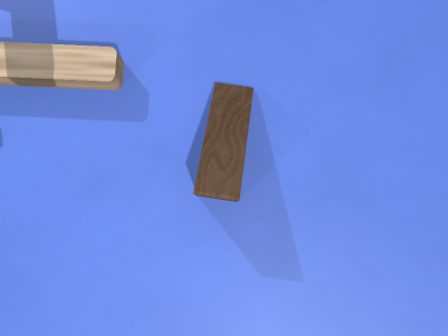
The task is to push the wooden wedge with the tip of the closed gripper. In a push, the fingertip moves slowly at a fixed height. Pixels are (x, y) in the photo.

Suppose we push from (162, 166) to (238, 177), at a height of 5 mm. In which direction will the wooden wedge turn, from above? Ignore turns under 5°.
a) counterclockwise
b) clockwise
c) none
a
